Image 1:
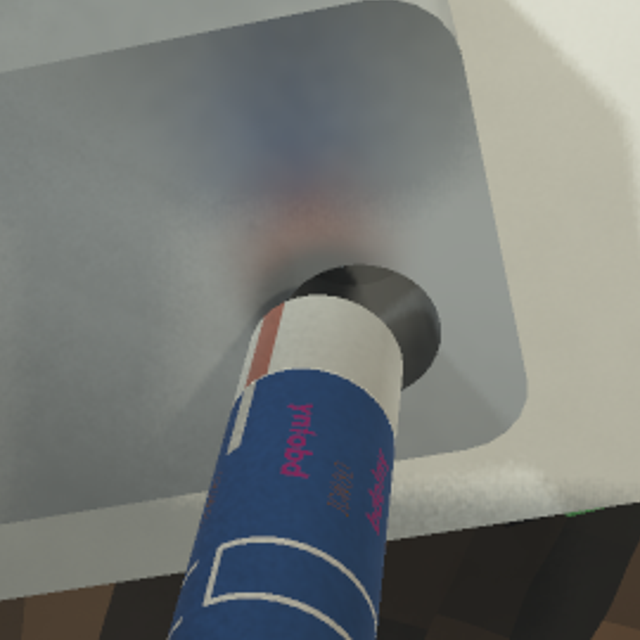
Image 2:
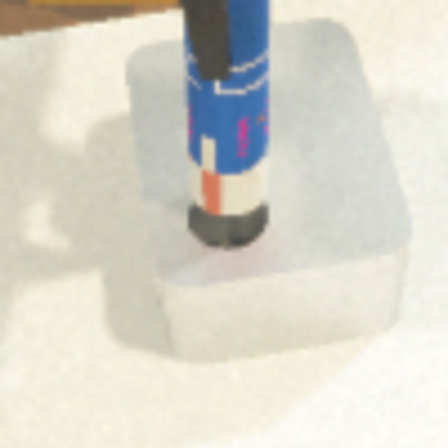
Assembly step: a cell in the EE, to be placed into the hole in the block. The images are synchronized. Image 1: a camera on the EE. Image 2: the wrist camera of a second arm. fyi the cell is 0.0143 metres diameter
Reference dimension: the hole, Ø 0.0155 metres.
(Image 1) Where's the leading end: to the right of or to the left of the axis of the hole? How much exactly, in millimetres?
left, 3.2 mm
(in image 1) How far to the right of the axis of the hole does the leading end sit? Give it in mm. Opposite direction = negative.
-3.2
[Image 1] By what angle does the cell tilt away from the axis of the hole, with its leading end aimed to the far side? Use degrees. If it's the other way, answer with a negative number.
2
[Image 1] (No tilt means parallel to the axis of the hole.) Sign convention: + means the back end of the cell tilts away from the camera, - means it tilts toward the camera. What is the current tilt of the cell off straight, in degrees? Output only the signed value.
-2
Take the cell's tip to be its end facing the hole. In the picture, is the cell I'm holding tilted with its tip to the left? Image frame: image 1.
No
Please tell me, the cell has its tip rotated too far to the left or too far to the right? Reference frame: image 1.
Too far to the right.
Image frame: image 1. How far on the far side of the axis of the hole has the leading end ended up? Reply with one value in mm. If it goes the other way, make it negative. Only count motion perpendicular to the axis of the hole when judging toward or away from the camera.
-0.2
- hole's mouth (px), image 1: [359, 333]
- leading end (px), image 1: [325, 359]
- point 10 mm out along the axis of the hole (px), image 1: [363, 405]
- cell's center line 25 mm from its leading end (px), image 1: [287, 563]
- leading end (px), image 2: [228, 189]
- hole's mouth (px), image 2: [228, 215]
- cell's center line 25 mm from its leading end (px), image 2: [227, 89]
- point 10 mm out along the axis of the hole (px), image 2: [225, 183]
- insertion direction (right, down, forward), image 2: [0.05, 0.63, 0.77]
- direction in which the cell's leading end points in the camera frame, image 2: [0.01, 0.73, 0.69]
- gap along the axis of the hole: 3.9 mm
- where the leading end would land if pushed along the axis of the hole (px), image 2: [229, 201]
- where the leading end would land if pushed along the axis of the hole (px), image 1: [325, 332]
